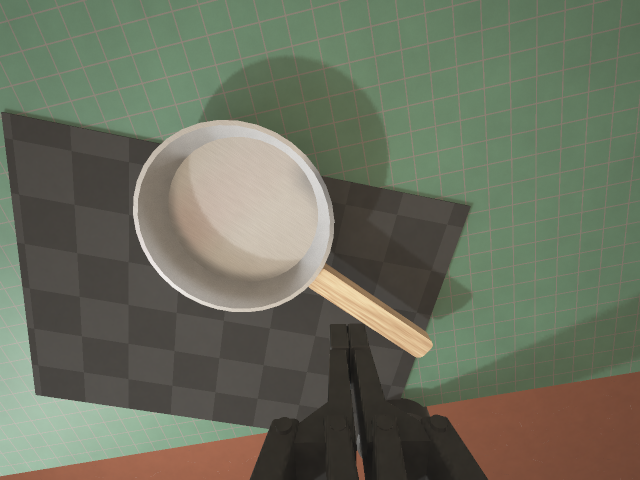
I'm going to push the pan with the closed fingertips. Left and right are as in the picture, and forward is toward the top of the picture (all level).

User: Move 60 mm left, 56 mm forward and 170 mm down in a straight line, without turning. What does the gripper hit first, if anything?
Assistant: The pan
